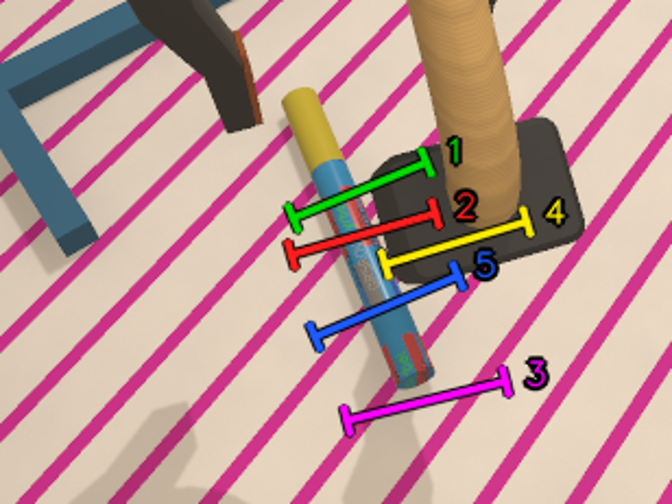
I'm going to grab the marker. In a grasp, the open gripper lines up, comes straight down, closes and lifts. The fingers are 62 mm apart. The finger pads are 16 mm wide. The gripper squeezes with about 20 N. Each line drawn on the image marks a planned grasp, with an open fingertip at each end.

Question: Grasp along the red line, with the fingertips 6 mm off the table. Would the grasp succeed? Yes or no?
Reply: Yes
